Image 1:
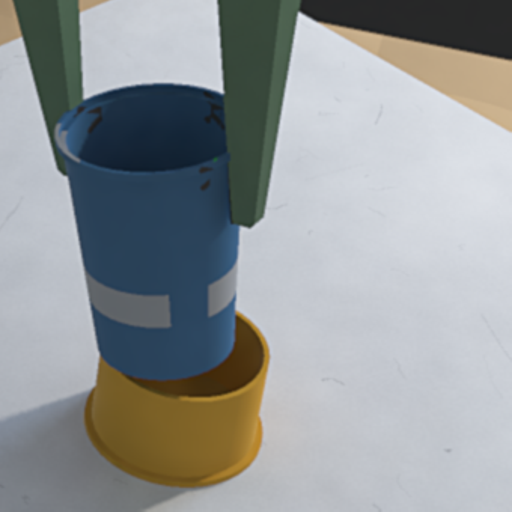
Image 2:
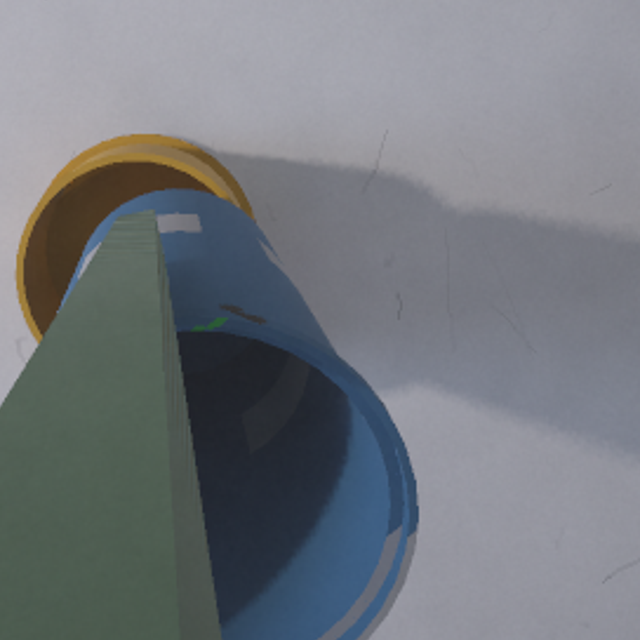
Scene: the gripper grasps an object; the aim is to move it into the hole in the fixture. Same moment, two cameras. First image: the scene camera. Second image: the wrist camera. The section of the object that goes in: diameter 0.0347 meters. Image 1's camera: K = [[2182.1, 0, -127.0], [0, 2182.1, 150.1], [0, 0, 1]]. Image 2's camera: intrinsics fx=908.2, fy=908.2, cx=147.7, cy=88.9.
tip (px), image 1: (165, 341)
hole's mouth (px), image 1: (185, 345)
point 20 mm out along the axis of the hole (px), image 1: (196, 284)
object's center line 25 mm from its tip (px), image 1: (160, 257)
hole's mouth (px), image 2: (135, 274)
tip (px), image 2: (178, 284)
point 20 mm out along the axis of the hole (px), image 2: (127, 300)
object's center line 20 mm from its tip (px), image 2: (181, 338)
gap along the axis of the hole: 5 mm
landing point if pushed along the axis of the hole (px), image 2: (178, 279)
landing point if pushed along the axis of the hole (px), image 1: (162, 355)
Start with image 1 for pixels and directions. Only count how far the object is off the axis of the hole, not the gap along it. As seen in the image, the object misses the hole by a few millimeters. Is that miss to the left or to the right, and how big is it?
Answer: To the left, 5 mm
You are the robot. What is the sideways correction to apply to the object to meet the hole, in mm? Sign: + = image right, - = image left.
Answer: +5 mm
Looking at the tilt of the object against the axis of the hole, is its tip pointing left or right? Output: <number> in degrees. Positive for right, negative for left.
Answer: 10
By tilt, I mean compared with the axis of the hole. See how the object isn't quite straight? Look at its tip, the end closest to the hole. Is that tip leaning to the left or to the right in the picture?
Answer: Right
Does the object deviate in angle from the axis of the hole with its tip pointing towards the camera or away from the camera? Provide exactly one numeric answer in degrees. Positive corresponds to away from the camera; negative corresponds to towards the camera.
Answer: -5
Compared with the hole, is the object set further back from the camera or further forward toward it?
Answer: Further forward
